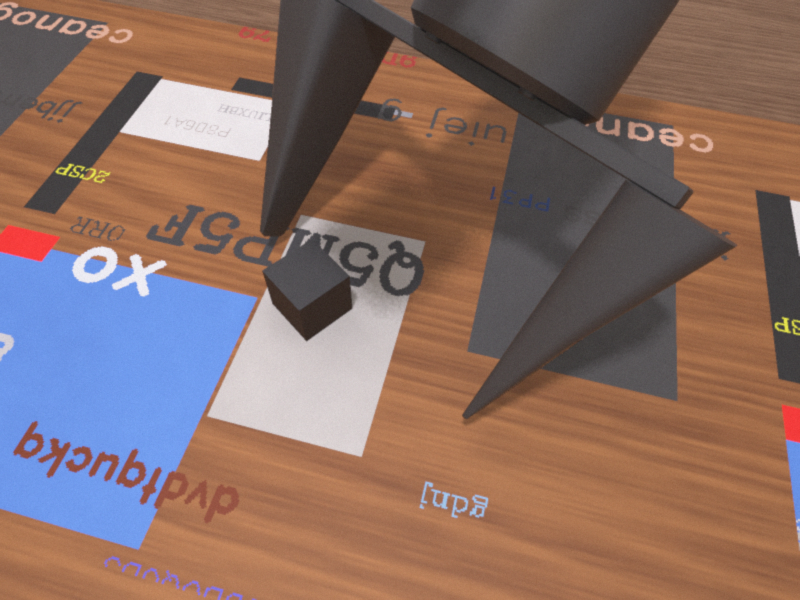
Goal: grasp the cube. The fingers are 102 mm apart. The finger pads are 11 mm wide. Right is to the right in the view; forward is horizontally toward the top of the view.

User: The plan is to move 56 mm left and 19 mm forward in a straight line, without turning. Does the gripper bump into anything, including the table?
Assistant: No.
